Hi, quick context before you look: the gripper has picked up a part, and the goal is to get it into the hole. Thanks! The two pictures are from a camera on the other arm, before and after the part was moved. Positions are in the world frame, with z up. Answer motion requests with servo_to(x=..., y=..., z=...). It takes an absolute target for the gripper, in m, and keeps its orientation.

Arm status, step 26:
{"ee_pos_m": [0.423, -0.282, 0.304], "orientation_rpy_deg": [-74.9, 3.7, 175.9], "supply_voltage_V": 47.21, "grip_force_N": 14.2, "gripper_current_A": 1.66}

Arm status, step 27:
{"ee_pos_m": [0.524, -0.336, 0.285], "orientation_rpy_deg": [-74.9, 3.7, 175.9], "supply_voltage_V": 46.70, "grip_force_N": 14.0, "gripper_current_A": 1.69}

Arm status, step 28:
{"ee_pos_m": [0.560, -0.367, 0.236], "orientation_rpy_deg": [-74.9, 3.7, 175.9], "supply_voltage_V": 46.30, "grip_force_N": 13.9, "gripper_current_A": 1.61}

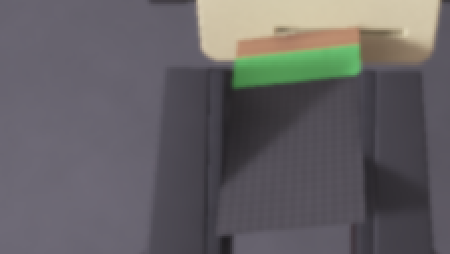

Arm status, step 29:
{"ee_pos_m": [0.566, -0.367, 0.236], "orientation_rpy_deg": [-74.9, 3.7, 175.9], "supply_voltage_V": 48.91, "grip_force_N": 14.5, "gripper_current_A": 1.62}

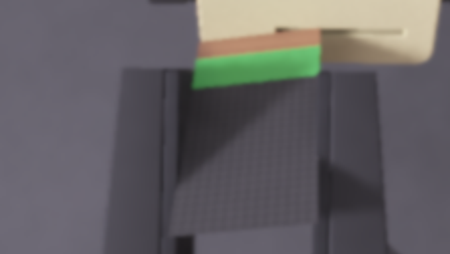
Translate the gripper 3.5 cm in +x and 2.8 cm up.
servo_to(x=0.601, y=-0.367, z=0.264)
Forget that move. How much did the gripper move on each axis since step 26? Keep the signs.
[0.143, -0.085, -0.068]
